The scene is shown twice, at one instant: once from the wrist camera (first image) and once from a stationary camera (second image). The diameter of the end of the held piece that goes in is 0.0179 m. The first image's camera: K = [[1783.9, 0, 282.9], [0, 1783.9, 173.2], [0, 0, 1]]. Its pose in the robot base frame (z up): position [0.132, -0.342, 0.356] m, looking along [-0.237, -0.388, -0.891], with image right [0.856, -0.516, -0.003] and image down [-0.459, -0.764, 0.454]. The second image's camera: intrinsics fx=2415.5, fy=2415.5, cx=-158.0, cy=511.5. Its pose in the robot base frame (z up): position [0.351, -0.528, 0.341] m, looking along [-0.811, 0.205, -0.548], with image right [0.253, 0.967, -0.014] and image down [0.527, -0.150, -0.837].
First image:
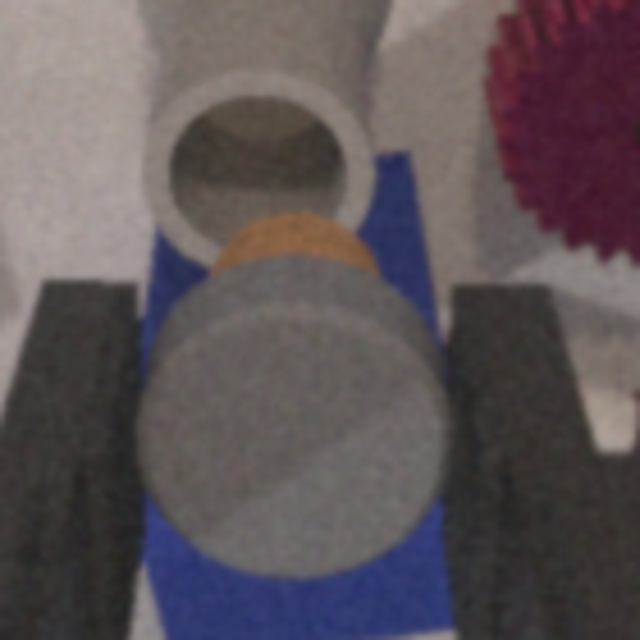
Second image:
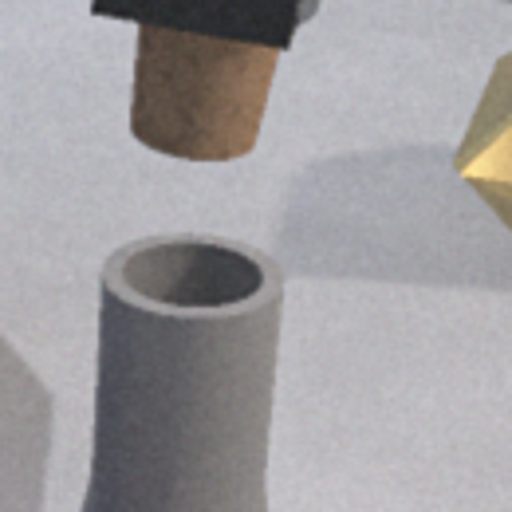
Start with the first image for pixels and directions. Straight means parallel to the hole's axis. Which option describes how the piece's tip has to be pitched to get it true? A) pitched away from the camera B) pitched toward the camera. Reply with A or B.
B

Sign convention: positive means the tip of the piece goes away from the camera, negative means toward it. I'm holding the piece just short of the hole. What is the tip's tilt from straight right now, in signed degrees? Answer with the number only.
5

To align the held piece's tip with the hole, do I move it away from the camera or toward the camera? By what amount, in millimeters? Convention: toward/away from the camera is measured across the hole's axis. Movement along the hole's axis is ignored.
toward, 0.8 mm

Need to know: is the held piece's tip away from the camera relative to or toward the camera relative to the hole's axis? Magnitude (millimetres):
away, 0.8 mm
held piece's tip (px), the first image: (295, 291)
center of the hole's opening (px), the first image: (257, 176)
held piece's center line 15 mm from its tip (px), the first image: (294, 367)
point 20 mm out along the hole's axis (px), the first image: (254, 273)
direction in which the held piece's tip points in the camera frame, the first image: [0.01, -0.37, 0.93]
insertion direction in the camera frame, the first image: [0.00, -0.45, 0.89]
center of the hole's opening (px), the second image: (192, 274)
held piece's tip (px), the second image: (192, 133)
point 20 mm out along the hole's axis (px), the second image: (203, 135)
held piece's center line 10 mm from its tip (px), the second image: (205, 60)
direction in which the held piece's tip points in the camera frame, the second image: [-0.08, 0.82, 0.56]
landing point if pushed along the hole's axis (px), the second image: (181, 286)
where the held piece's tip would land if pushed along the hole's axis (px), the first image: (294, 184)

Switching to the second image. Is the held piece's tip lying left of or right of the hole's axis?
left
